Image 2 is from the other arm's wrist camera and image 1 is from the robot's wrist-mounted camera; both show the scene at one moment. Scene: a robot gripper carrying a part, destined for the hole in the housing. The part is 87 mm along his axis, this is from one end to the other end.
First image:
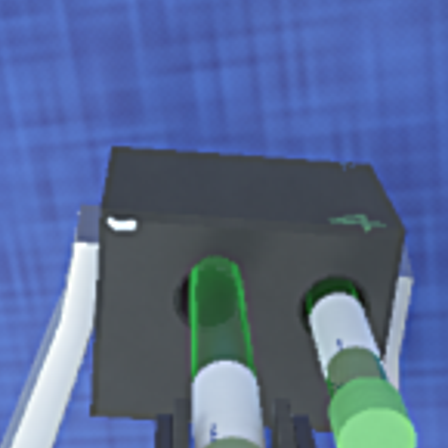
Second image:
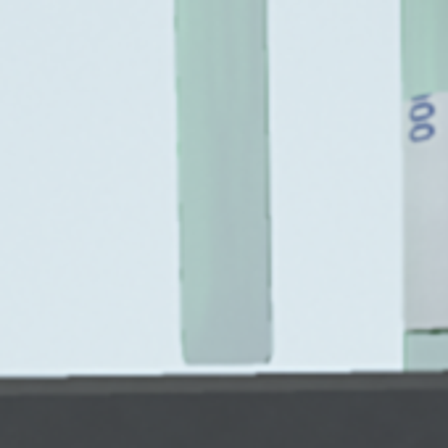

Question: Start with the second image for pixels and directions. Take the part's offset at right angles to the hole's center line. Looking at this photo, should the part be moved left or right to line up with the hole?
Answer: It should be moved left.

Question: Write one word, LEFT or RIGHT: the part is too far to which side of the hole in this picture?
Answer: RIGHT

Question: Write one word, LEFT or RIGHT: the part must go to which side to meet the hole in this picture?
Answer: LEFT

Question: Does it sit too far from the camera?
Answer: Yes.
